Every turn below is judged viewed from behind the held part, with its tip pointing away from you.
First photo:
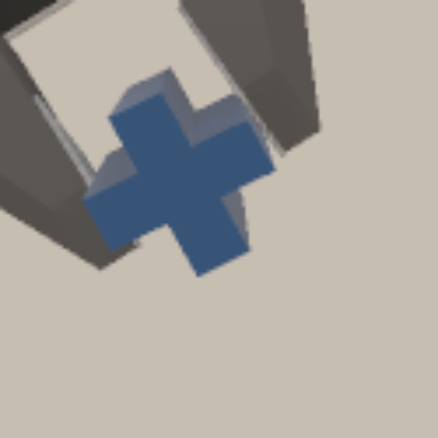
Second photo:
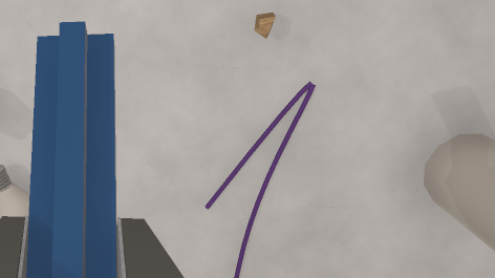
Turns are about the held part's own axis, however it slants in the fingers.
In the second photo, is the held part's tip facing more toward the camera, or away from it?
away

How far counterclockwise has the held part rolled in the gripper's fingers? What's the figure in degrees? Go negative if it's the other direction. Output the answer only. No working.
6

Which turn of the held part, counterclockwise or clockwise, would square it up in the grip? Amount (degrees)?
6 degrees clockwise
